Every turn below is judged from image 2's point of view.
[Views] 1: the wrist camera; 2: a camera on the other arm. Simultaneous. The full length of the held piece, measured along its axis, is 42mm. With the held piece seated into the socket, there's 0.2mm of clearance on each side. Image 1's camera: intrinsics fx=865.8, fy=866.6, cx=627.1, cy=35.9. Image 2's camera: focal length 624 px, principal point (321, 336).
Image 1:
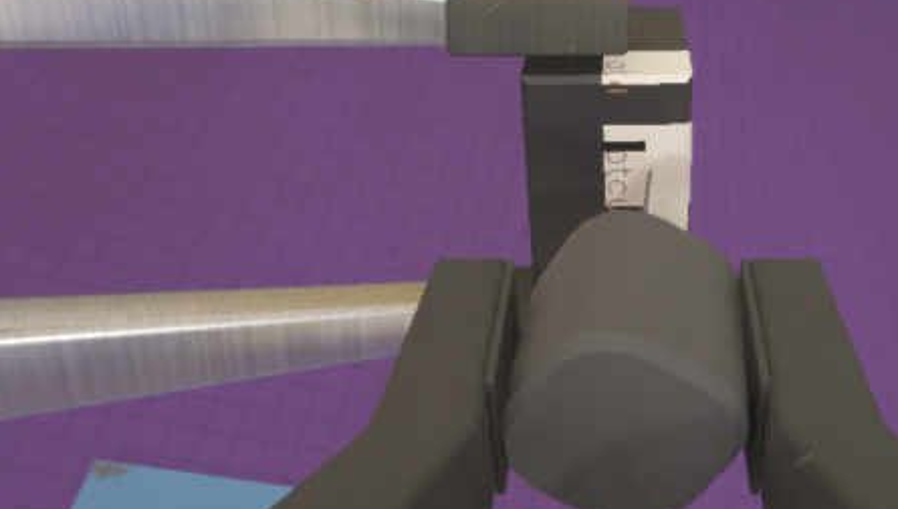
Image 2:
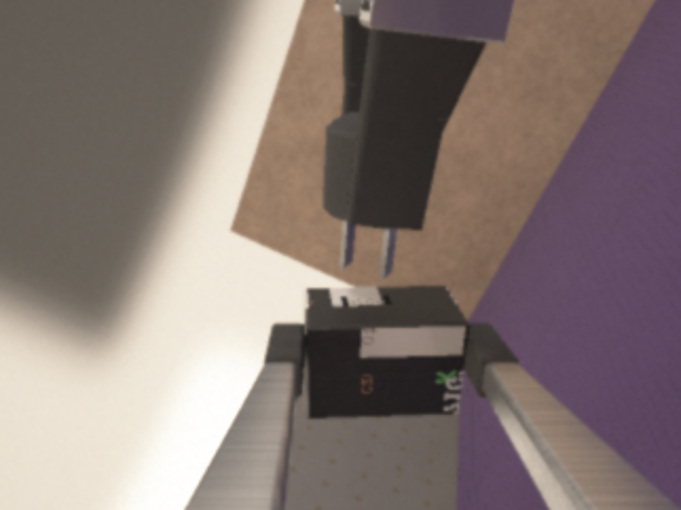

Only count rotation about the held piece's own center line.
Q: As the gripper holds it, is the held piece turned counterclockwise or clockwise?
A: clockwise
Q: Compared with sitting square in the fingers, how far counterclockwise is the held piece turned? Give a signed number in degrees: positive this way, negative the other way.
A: -31
